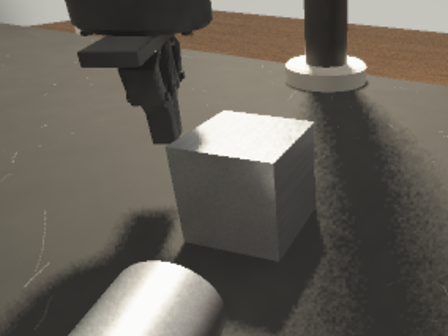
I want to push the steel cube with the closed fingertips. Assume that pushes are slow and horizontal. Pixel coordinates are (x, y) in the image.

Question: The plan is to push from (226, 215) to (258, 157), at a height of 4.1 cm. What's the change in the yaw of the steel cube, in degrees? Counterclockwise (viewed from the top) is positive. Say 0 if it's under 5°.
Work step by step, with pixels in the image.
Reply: In the image, it goes mostly up.
The center of mass is at (250, 181). Projected to the push's height, it's at (247, 155).
The push's line passes right of the center of mass.
Pushing up, right of the center of mass, turns it counterclockwise.
Answer: 26
